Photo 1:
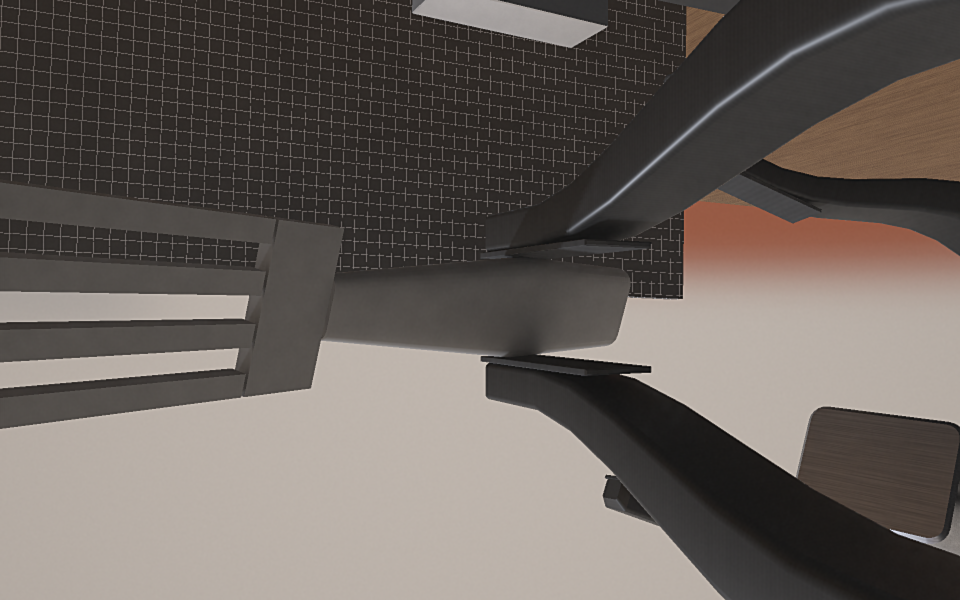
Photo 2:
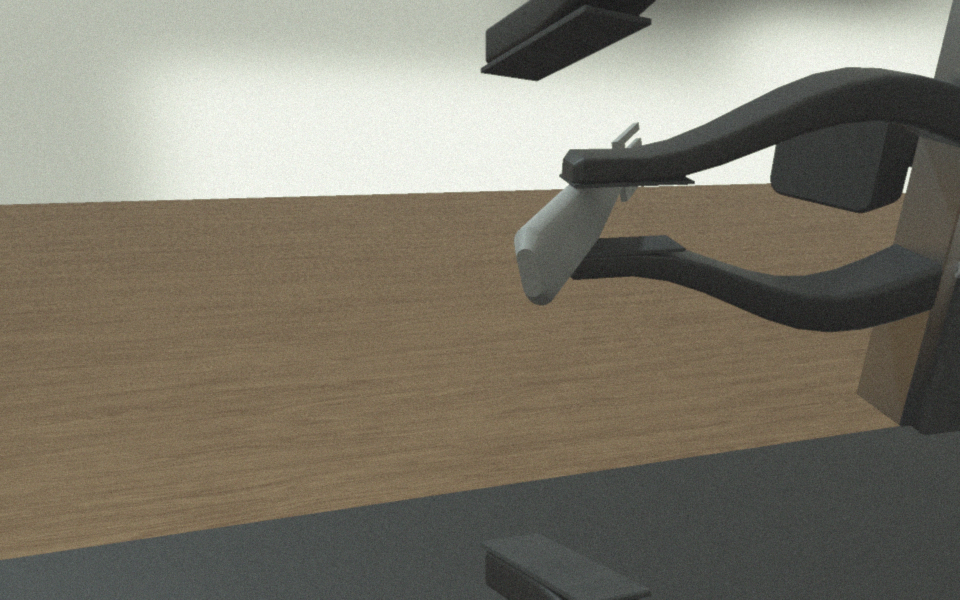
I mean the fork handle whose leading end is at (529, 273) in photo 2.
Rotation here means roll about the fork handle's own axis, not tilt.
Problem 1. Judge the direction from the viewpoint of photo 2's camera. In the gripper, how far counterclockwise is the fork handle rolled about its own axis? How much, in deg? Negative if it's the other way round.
15

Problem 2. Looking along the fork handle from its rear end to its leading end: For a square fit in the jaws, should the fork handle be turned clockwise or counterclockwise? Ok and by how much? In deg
counterclockwise, 15°

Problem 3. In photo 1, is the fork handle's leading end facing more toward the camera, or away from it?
away

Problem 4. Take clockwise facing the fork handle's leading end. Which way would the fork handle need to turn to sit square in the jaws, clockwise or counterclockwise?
clockwise

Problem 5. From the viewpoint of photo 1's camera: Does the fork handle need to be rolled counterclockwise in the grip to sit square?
yes
